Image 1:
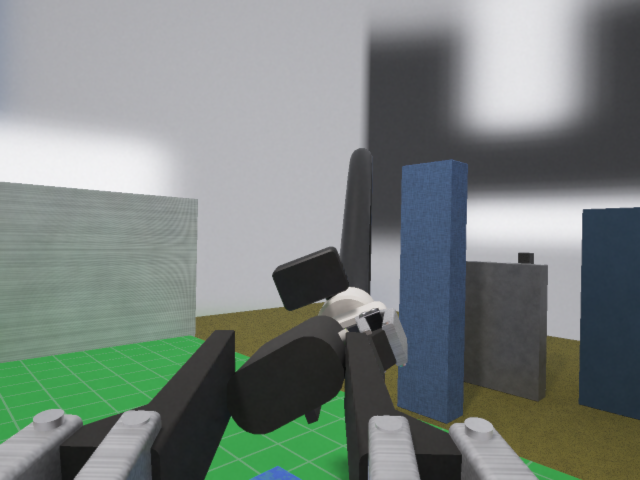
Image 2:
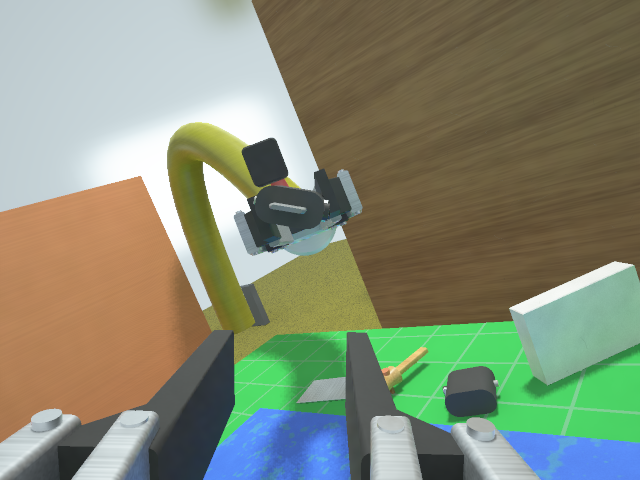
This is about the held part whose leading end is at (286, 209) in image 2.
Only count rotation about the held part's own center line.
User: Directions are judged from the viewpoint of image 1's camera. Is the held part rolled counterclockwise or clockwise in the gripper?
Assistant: Counterclockwise

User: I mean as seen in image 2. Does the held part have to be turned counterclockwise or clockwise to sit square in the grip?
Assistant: Counterclockwise

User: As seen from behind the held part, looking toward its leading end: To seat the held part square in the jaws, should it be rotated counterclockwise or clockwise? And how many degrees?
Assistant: 31° clockwise

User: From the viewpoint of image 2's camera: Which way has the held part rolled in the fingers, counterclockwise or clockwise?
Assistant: Clockwise
